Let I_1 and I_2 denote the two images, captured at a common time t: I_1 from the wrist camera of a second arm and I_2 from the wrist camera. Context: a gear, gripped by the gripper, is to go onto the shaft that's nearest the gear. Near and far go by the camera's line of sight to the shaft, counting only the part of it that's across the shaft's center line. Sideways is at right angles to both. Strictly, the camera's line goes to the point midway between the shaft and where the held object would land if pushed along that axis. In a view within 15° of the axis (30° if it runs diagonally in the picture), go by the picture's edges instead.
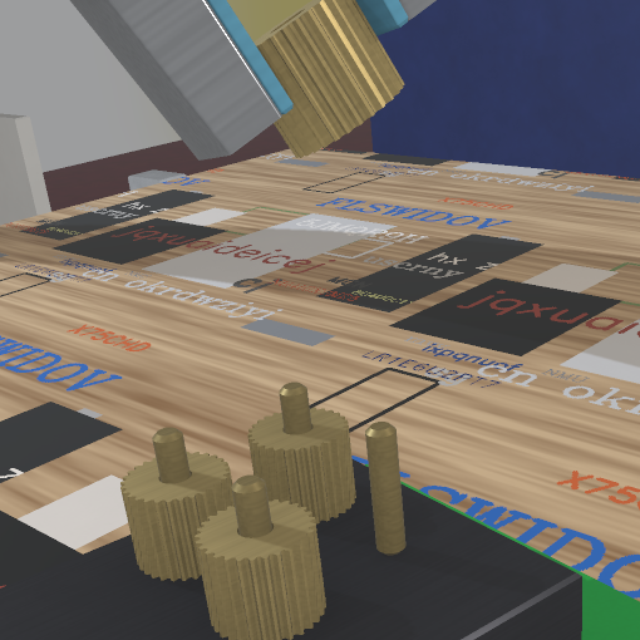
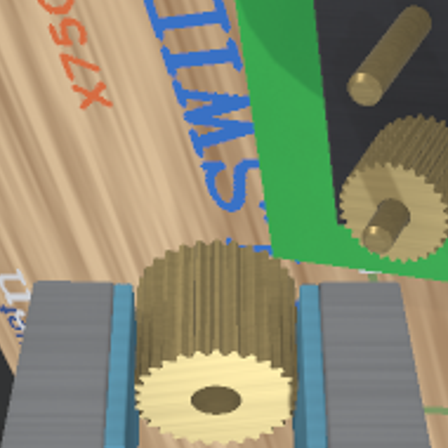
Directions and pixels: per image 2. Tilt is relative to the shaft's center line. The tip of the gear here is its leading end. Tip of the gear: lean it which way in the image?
Right

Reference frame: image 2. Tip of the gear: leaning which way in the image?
Left

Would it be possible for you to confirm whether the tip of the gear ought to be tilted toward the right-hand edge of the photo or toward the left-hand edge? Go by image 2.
It ought to be tilted toward the right-hand edge.

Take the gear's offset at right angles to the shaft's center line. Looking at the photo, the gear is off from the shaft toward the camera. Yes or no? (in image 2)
No
